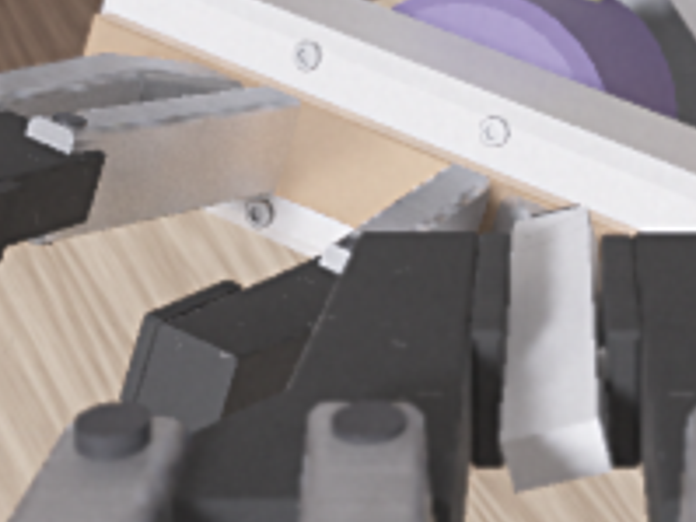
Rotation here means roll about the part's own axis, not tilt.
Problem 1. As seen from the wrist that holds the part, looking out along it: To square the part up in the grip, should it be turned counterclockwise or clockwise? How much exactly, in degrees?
Clockwise, 14°

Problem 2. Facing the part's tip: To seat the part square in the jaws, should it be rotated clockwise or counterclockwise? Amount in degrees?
Counterclockwise, 14°

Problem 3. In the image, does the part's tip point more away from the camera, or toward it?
Away

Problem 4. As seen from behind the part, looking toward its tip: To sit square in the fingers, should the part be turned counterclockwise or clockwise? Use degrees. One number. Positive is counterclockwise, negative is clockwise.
-14
